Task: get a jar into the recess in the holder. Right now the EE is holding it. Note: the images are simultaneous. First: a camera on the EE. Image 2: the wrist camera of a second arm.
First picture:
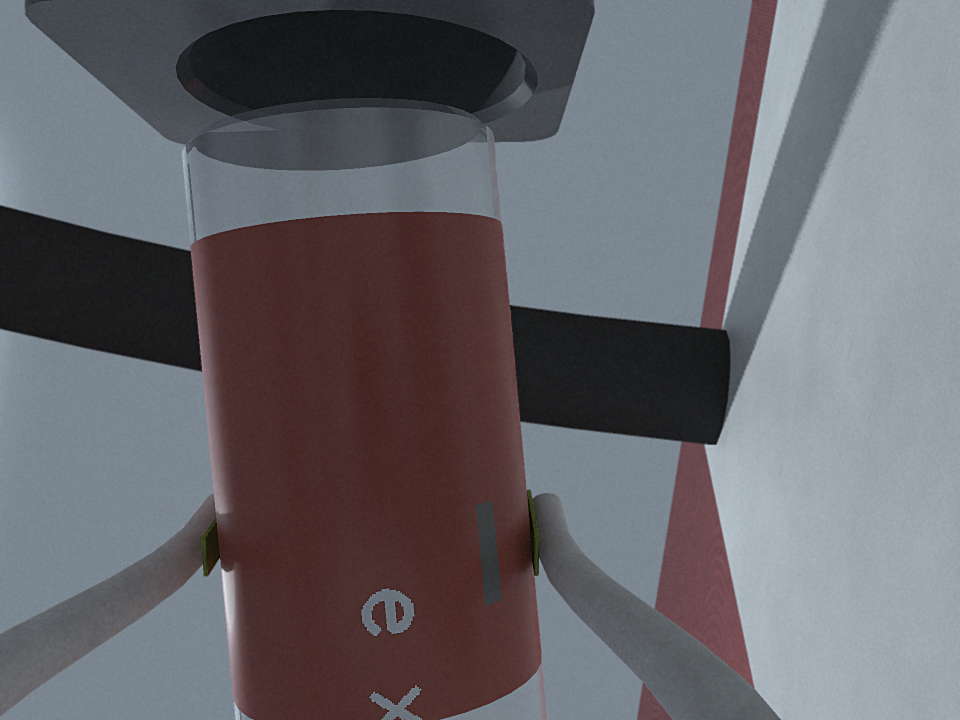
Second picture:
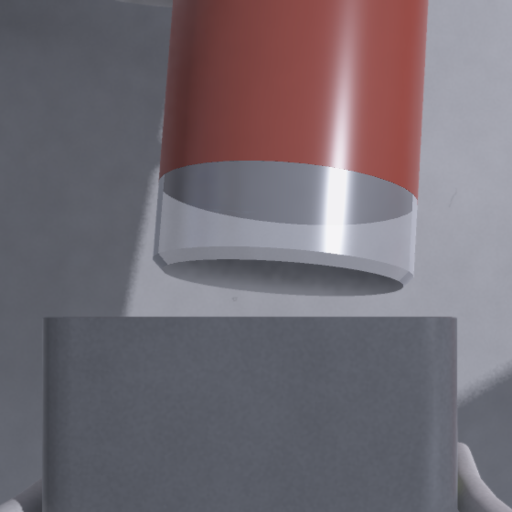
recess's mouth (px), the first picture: (361, 86)
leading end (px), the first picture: (340, 139)
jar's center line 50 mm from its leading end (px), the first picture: (367, 420)
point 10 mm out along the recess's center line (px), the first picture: (362, 143)
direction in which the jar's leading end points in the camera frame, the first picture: [-0.09, -1.00, -0.01]
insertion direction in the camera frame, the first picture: [-0.02, -1.00, 0.05]
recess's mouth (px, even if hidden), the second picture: (273, 321)
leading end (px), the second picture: (284, 280)
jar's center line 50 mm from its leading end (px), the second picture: (299, 50)
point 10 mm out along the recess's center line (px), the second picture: (273, 274)
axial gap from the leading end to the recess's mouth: 8.5 mm
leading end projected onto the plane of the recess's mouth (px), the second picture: (284, 320)
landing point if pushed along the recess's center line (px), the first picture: (340, 92)
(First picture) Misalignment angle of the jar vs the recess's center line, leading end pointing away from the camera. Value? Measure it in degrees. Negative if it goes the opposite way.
-3
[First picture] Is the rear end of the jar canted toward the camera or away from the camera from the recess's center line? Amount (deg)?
away, 3 degrees
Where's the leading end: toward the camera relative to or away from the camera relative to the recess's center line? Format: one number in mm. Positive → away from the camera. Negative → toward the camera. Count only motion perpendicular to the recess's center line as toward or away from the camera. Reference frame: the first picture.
3.1
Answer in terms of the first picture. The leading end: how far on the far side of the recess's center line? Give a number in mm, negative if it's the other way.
3.1
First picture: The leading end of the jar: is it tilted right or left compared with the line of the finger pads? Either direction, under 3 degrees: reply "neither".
left
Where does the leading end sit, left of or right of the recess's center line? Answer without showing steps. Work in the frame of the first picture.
left
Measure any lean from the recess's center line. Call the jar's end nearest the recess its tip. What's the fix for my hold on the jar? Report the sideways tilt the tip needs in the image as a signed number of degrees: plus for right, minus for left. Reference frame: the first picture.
5°
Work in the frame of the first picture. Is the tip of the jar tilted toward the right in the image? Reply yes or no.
no
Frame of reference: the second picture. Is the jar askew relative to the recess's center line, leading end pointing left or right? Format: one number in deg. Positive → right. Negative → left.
-4
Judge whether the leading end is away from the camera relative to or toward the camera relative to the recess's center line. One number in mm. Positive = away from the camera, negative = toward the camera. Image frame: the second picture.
-4.3
